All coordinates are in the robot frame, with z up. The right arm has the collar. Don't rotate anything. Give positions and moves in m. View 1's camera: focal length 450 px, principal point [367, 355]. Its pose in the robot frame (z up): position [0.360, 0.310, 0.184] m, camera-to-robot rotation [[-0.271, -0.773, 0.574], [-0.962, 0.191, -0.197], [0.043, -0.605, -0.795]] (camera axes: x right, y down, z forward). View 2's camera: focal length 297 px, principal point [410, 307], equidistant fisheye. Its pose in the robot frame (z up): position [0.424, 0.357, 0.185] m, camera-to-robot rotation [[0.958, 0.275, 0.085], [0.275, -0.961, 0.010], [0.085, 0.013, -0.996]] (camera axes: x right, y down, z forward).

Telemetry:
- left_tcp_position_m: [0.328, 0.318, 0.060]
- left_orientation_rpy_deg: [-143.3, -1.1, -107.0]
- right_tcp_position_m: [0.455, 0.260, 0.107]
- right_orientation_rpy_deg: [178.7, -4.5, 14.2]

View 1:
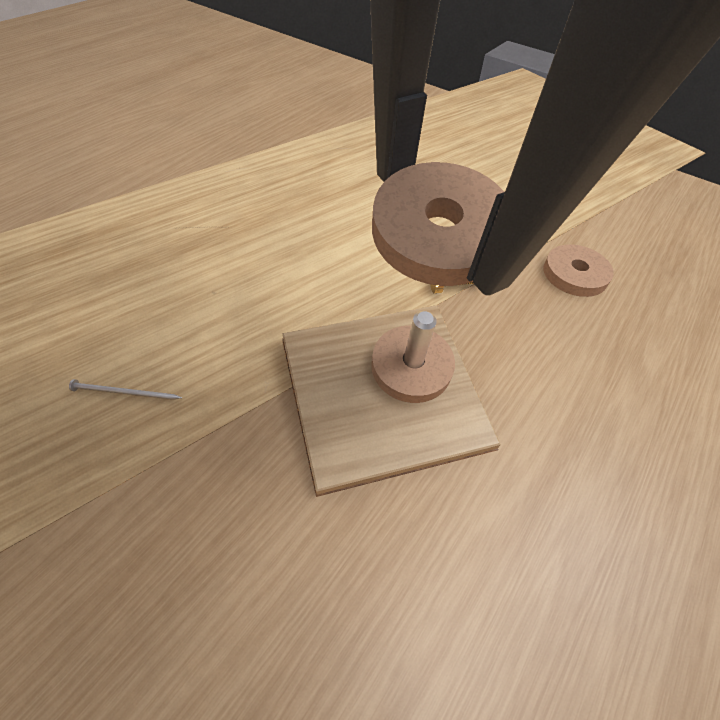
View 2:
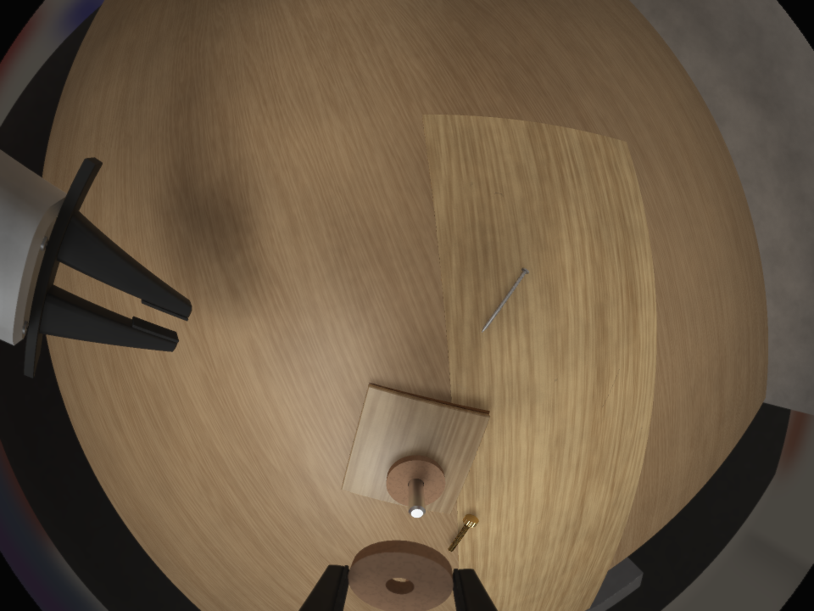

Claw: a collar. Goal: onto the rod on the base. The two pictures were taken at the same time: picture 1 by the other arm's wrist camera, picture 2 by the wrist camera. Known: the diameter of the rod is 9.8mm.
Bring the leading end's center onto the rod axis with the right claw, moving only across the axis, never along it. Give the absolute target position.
[0.466, 0.250, 0.108]
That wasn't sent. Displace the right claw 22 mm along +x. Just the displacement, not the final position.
[0.022, 0.000, 0.000]
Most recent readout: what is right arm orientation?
[178.7, -4.5, 14.2]
